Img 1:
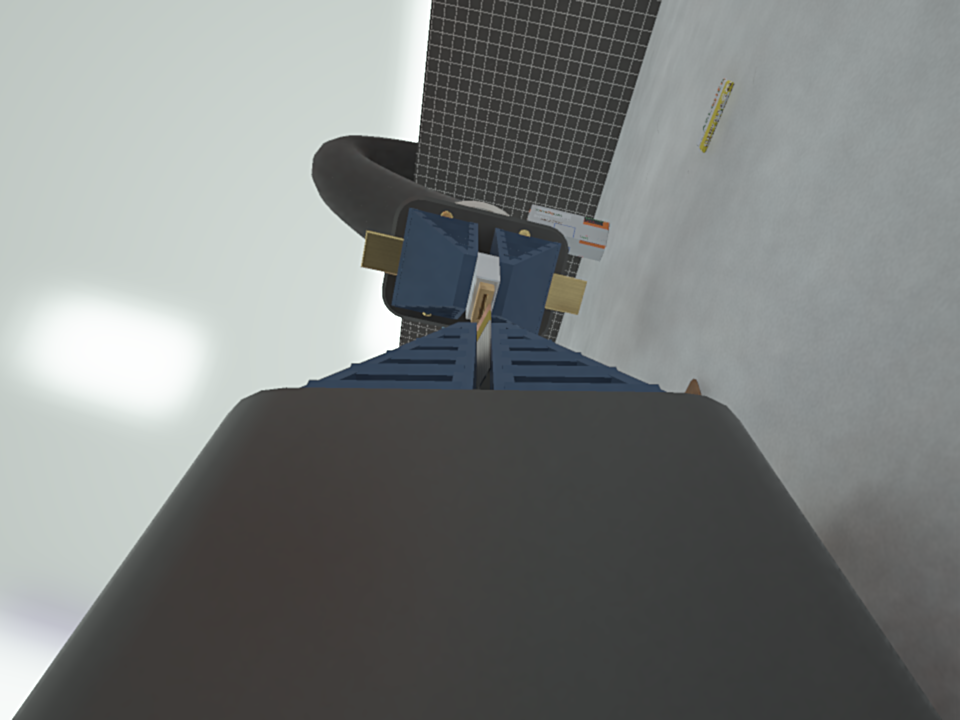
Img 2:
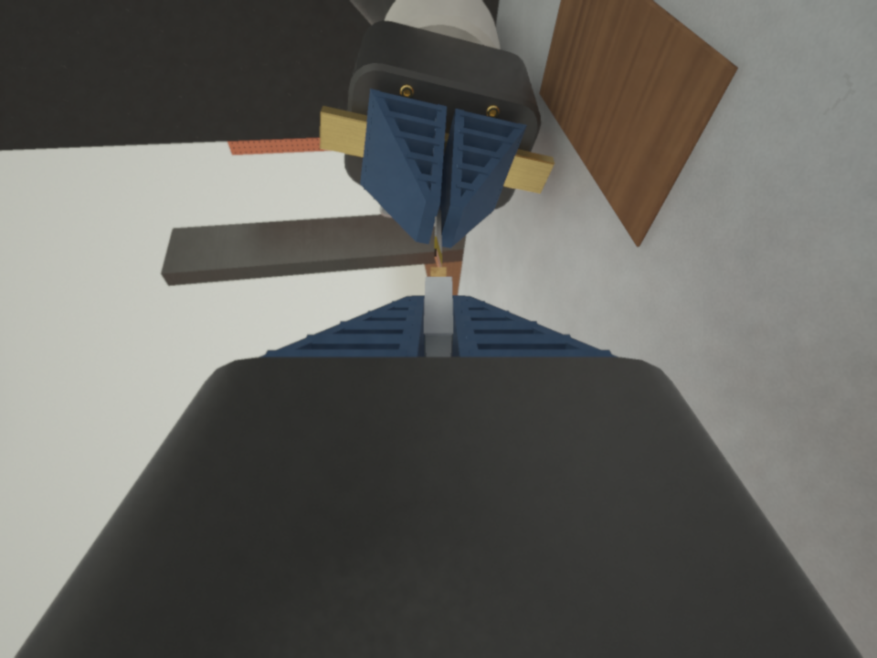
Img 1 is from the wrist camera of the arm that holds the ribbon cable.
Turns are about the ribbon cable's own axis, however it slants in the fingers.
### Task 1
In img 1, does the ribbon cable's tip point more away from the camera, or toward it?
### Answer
Away
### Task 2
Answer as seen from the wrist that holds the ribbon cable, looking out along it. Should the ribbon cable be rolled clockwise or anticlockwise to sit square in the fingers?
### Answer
Anticlockwise
